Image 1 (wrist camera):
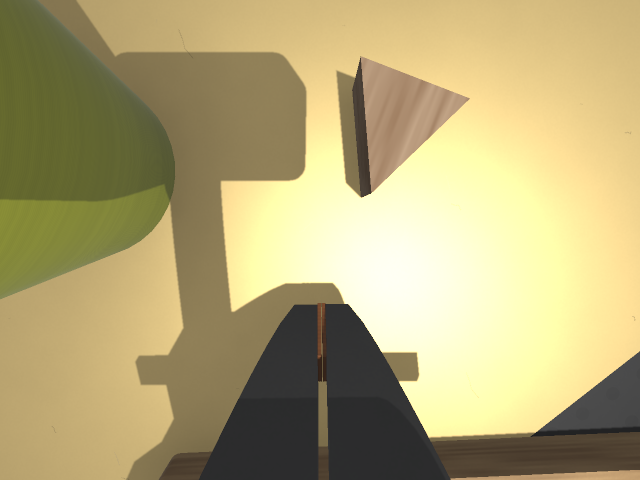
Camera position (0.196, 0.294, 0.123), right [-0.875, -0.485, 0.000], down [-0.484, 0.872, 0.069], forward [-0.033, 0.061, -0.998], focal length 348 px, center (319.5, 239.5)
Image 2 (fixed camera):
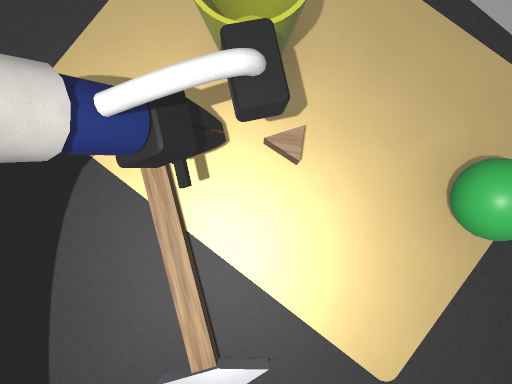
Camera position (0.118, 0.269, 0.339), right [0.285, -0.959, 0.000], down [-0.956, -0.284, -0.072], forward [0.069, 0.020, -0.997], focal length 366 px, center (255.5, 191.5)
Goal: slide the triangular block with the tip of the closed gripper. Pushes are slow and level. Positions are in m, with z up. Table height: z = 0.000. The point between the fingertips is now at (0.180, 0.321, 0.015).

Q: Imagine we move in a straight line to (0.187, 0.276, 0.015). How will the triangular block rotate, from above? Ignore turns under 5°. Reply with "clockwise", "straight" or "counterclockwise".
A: straight

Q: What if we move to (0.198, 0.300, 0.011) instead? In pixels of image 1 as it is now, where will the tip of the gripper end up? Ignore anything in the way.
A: (304, 229)
